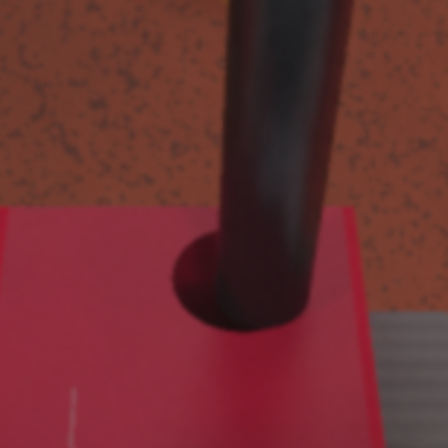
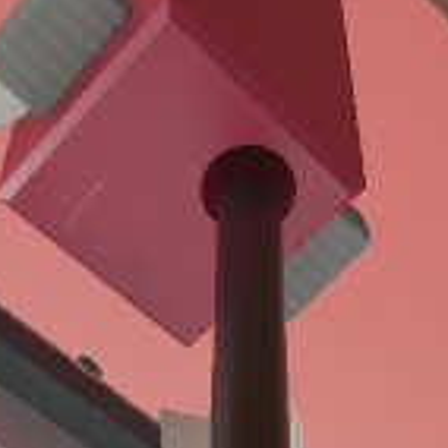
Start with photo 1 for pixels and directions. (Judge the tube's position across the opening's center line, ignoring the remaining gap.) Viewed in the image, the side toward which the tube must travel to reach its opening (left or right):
Left
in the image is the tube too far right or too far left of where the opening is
too far right
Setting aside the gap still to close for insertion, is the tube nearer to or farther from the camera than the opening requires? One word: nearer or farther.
nearer
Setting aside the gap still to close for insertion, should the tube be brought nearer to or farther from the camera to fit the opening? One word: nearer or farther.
farther
